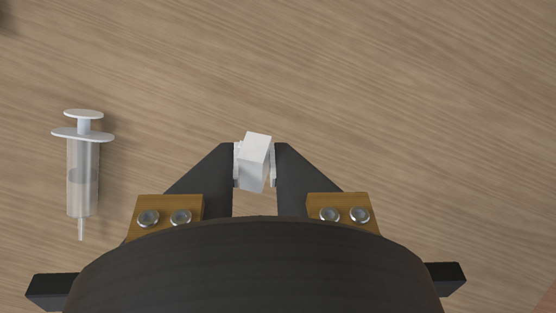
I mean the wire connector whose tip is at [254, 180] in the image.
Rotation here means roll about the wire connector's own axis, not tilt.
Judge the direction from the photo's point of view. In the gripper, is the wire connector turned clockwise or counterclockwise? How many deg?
clockwise, 16°

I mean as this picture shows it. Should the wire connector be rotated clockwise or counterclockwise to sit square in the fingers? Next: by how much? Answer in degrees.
counterclockwise, 16°

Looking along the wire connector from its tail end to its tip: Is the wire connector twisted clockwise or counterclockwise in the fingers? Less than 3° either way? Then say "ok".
clockwise

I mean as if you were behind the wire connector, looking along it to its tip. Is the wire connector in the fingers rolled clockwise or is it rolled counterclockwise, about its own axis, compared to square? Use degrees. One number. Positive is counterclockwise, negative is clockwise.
-16
